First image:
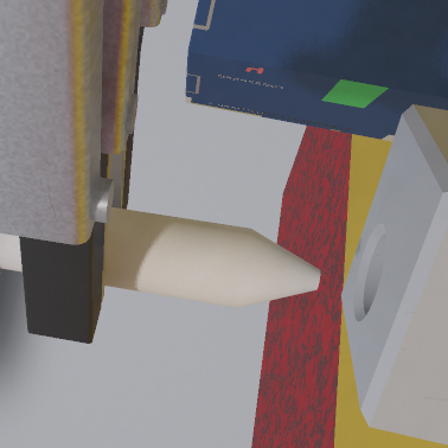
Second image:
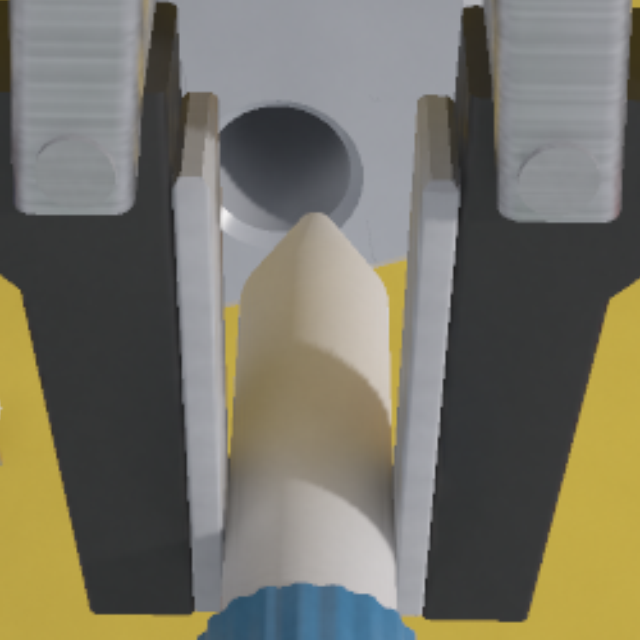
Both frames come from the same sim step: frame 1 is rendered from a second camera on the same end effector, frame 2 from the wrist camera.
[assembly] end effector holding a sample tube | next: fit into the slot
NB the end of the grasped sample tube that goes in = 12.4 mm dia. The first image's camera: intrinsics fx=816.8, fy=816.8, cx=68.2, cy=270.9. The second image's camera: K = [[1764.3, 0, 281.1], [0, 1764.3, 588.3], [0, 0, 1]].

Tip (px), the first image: (318, 279)
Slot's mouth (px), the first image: (369, 272)
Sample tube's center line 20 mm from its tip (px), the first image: (186, 258)
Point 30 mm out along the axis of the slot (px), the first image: (176, 232)
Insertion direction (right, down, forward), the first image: [0.97, 0.21, -0.12]
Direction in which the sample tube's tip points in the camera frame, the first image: [0.98, 0.16, -0.15]
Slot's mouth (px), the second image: (278, 177)
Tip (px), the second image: (315, 227)
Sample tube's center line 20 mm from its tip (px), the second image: (312, 376)
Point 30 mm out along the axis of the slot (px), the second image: (260, 382)
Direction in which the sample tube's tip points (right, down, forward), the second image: [0.02, -0.74, 0.68]
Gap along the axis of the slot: 8 mm
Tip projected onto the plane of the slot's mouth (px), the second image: (318, 180)
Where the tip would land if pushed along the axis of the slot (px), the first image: (368, 290)
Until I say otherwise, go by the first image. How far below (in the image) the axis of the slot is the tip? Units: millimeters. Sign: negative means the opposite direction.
3
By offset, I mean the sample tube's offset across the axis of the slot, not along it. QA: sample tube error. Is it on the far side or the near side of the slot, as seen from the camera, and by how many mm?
Near side, 2 mm
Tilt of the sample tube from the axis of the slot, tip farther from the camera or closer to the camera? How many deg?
1° closer
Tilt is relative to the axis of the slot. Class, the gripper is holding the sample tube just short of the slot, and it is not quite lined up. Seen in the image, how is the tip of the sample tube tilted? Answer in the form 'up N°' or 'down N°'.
up 3°
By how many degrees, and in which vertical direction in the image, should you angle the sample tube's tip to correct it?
3° down
